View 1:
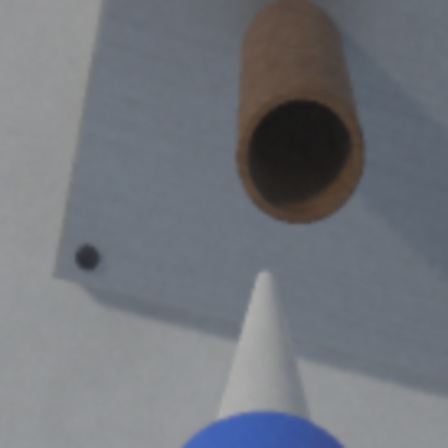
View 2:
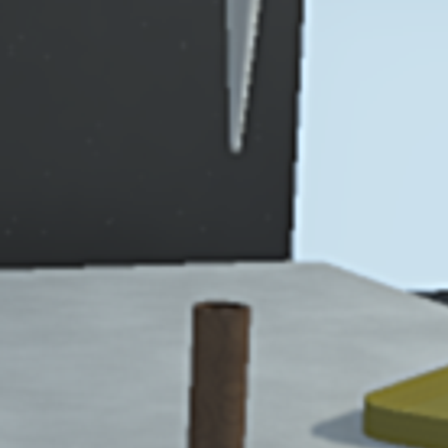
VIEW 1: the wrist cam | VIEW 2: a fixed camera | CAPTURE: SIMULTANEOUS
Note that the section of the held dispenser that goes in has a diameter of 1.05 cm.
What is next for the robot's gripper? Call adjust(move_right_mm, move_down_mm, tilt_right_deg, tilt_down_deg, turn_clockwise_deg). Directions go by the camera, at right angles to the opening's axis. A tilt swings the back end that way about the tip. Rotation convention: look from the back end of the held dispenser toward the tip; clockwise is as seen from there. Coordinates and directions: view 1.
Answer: adjust(4.6, -1.4, 1, 0, 0)
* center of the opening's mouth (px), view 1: x=300, y=157
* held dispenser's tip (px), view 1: x=266, y=281
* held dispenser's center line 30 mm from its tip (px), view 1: x=264, y=389
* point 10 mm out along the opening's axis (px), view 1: x=302, y=178
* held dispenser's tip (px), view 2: x=235, y=150
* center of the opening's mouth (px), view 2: x=222, y=305
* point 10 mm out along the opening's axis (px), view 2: x=223, y=271
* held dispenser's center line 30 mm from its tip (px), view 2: x=240, y=45
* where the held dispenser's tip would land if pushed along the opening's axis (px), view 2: x=228, y=303
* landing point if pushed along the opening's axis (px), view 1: x=264, y=169
